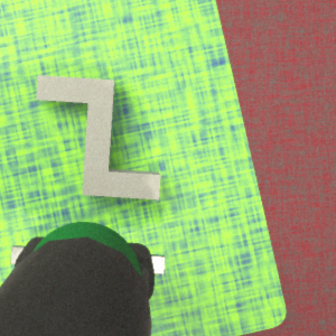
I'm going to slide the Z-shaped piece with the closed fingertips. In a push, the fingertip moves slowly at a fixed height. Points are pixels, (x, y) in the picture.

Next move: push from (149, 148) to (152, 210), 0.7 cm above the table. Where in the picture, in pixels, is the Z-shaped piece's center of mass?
(98, 136)

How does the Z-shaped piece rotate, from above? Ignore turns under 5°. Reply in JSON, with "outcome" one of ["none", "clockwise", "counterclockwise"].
{"outcome": "clockwise"}
